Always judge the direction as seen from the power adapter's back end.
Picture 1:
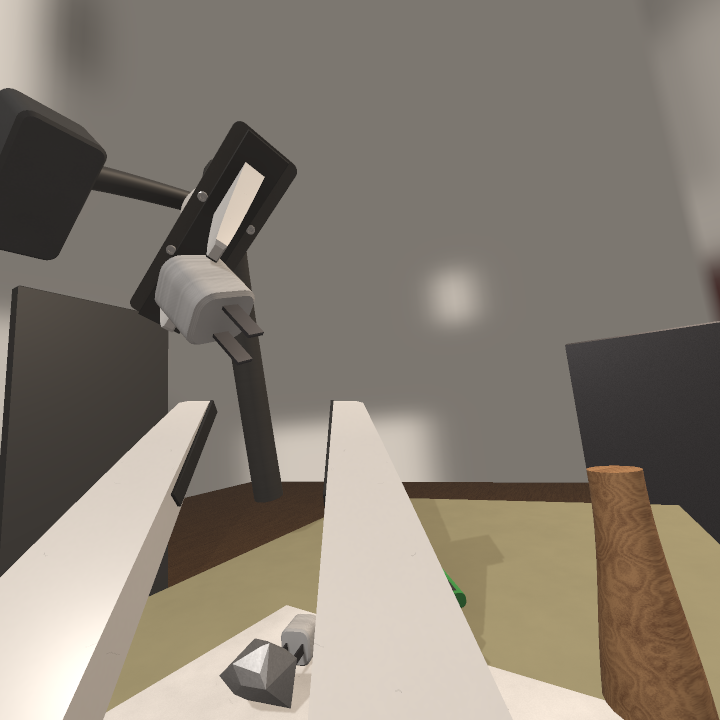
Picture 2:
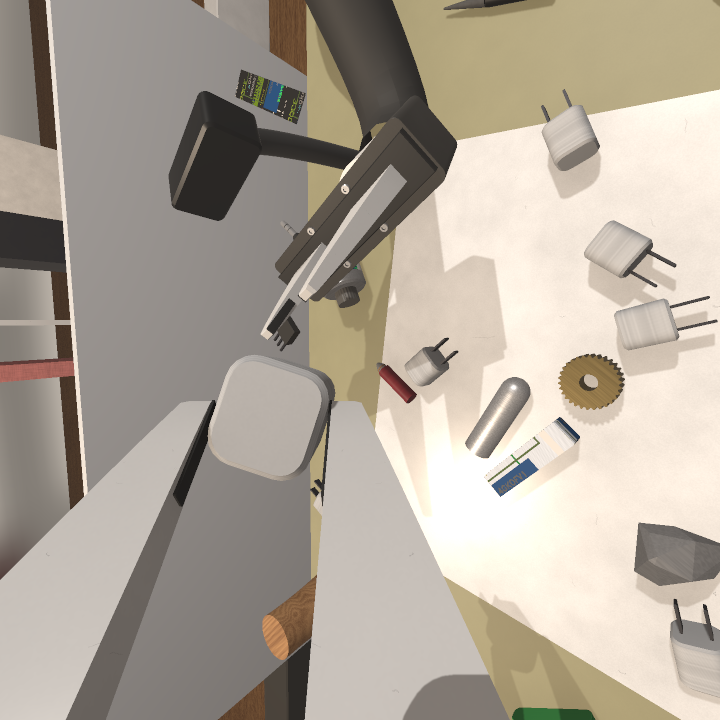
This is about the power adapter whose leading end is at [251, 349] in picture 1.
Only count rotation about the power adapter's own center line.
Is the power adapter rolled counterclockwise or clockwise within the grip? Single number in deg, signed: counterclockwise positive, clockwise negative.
-18
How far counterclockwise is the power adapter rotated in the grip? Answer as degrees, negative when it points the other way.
-18
